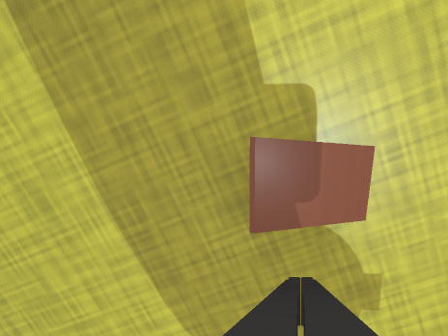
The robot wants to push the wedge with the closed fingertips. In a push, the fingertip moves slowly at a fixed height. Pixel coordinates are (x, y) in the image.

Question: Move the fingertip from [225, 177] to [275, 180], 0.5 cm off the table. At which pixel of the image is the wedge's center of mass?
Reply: [300, 183]

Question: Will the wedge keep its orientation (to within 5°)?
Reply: Yes.
